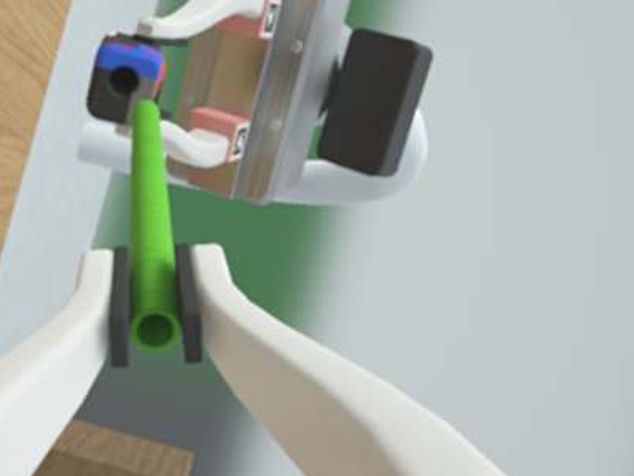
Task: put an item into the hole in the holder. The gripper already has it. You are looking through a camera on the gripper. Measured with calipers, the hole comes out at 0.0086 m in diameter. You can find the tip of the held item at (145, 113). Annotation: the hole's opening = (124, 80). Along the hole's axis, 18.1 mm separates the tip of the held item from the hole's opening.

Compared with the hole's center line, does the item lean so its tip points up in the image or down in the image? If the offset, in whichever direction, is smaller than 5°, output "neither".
up
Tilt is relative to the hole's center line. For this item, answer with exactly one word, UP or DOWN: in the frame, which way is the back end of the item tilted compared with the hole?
DOWN
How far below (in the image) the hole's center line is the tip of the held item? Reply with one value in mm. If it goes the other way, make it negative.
7
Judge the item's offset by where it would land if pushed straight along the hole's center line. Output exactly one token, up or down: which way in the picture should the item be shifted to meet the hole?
up
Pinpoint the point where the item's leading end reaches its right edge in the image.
(159, 113)
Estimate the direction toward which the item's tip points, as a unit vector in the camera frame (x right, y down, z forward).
[-0.07, -0.36, 0.93]
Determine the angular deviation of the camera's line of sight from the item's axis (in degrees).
16°
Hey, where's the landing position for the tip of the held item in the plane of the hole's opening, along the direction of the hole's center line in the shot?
(144, 103)
